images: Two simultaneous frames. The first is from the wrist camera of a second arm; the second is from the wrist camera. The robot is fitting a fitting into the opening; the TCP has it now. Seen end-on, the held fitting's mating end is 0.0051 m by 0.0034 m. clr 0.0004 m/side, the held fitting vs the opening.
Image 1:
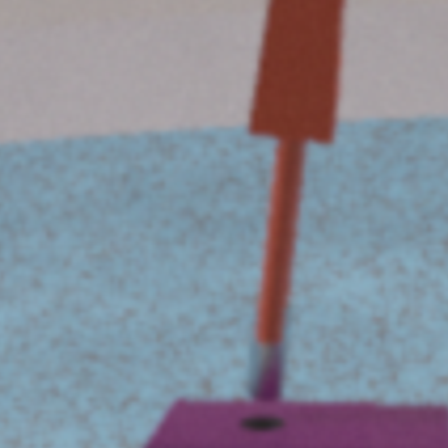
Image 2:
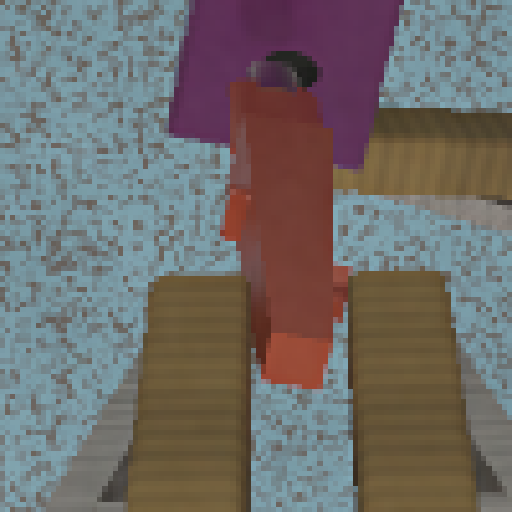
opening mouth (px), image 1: (262, 423)
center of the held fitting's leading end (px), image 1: (264, 394)
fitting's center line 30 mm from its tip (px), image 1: (301, 57)
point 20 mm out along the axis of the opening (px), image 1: (264, 197)
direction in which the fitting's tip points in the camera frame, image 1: [-0.11, 0.93, 0.34]
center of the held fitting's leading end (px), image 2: (272, 76)
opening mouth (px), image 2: (290, 70)
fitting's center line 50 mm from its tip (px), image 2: (290, 287)
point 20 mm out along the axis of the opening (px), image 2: (290, 159)
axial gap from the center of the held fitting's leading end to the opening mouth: 2.2 mm
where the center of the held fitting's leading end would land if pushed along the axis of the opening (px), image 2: (272, 67)
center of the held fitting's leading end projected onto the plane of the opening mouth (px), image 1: (264, 418)
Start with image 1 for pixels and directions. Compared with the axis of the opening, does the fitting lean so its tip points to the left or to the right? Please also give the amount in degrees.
left, 6 deg
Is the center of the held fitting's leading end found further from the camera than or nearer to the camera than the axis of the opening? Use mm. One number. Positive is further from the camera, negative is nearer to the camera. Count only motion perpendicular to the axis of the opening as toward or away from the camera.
+1.7
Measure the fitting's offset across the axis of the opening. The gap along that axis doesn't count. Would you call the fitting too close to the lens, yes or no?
No
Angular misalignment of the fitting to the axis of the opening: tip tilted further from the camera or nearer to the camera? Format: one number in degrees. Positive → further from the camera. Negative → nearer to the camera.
+1
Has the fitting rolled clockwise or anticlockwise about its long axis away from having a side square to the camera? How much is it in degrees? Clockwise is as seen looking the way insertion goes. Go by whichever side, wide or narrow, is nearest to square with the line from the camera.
Hard to tell from this view: somewhere between 17 deg clockwise and 18 deg anticlockwise. I'd look again from closer, or from another side.
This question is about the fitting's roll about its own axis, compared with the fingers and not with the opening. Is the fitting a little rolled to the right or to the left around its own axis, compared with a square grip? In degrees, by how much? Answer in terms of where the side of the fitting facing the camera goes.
left, 13 deg
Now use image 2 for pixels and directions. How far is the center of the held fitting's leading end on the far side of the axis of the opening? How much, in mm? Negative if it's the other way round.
-0.3
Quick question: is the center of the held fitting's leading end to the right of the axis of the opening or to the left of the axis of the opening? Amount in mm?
left, 1.7 mm
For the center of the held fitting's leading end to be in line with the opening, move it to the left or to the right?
right
